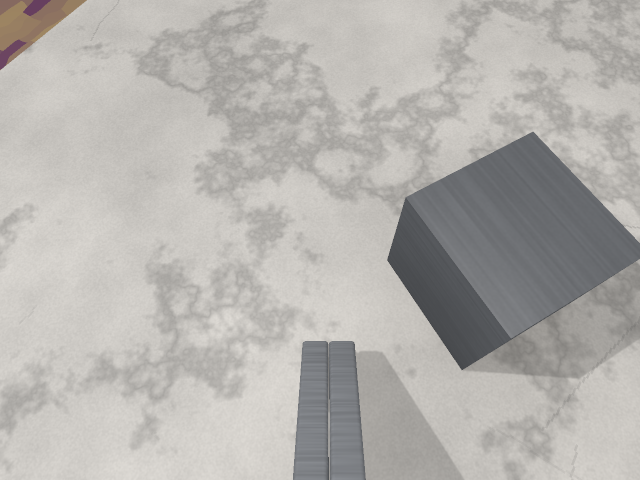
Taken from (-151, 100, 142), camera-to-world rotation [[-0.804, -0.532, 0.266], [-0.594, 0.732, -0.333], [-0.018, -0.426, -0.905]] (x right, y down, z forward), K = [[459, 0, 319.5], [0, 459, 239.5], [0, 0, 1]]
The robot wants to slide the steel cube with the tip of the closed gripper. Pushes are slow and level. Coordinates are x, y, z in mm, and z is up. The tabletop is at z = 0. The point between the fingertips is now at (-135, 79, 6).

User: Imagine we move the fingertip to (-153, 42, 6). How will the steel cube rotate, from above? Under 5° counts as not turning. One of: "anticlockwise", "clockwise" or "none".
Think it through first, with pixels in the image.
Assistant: The push goes from (328, 356) to (446, 293).
In the image, it goes mostly right.
The center of mass is at (495, 257). Projected to the push's height, it's at (480, 275).
The push's line passes through the center of mass.
Pushing right, through the center of mass, slides it with almost no turn.
Answer: none
